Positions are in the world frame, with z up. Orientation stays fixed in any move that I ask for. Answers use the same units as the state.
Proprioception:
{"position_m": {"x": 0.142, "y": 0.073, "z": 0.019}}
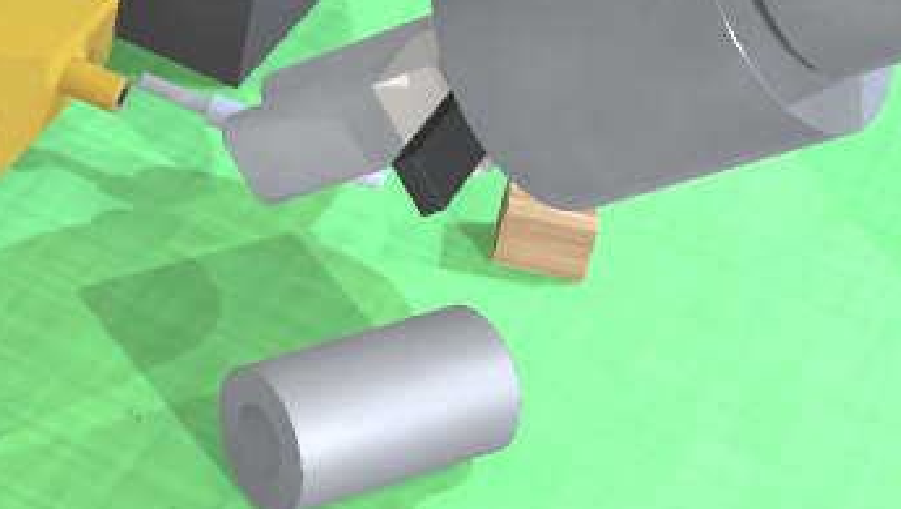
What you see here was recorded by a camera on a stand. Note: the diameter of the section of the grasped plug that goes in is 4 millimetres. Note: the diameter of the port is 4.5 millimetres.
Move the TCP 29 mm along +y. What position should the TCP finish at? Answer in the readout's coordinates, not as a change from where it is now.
{"x": 0.142, "y": 0.102, "z": 0.019}
